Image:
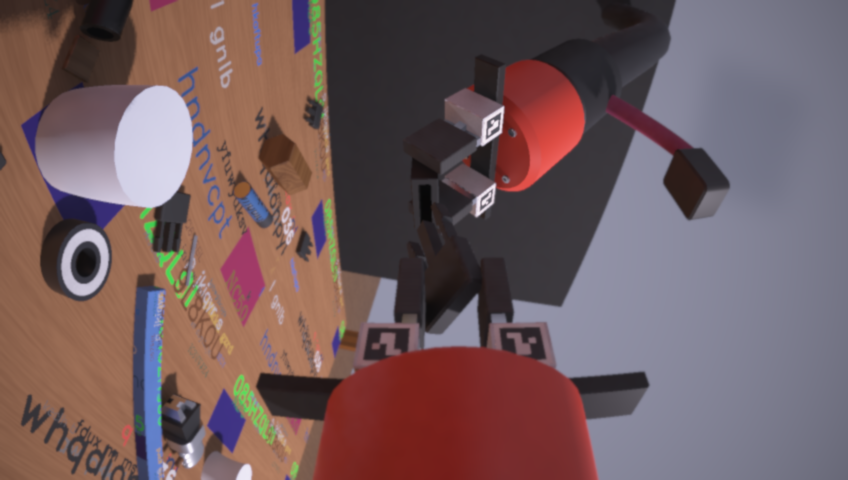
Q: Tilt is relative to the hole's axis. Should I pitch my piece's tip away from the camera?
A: No.
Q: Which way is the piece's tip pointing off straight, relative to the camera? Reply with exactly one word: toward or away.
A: away
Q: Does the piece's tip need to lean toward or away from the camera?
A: It needs to lean toward the camera.
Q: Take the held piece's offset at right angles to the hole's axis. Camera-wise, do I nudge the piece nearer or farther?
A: farther
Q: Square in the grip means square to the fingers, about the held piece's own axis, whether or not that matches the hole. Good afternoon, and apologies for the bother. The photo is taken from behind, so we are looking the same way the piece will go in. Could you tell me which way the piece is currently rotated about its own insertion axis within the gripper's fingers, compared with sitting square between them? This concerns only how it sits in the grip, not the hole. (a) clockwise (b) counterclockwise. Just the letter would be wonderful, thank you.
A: a
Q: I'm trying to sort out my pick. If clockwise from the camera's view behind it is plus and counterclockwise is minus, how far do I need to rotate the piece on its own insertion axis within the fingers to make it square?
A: -30°
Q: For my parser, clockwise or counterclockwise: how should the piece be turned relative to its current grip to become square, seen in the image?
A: counterclockwise
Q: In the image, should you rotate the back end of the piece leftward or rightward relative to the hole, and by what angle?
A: Leftward, 15°
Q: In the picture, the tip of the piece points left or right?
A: left
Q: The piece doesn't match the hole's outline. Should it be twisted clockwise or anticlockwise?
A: anticlockwise
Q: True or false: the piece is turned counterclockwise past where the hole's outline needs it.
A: False
